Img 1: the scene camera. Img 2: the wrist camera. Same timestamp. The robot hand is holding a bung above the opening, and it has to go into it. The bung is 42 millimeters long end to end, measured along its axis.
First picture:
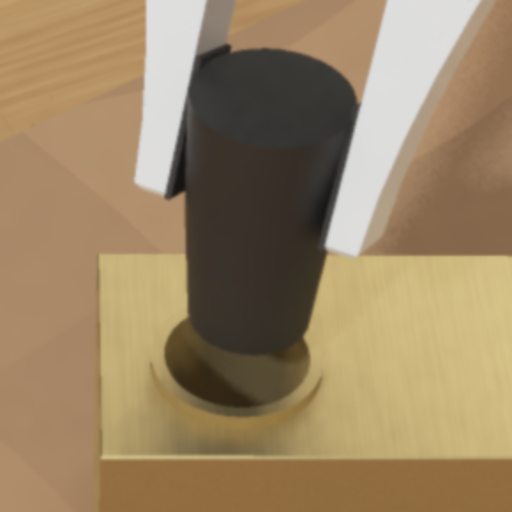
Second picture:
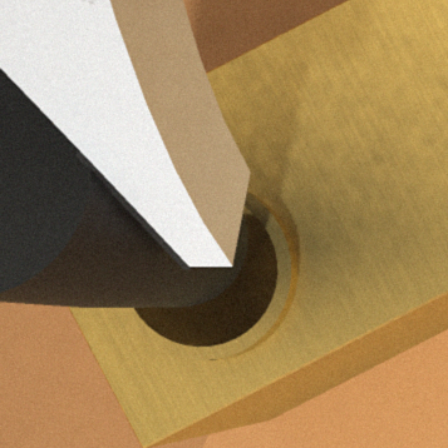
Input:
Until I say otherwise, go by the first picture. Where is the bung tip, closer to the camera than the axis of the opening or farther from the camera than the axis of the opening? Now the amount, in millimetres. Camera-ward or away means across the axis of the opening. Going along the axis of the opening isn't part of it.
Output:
Farther, 3.6 mm

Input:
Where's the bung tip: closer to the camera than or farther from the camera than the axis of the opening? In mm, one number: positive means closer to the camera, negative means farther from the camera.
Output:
-3.6

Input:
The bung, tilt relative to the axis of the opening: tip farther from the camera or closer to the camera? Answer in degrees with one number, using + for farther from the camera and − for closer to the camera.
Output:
-2

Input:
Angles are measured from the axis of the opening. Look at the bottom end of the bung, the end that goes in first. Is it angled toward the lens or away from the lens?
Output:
toward

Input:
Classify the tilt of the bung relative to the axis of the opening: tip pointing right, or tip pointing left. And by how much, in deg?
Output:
Left, 1 degree
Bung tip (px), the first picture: [248, 313]
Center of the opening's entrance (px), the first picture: [237, 355]
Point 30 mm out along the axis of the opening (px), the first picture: [250, 210]
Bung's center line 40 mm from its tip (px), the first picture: [271, 105]
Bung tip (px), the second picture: [180, 239]
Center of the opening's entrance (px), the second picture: [200, 269]
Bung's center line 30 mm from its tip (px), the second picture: [42, 196]
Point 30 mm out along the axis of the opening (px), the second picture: [76, 246]
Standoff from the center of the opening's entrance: 5.8 mm
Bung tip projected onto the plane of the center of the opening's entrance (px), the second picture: [199, 244]
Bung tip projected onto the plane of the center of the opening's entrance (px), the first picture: [246, 340]

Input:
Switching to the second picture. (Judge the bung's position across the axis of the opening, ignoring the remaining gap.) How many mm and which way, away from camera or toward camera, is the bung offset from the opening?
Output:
0.9 mm away from the camera.

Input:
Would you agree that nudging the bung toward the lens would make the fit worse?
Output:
No
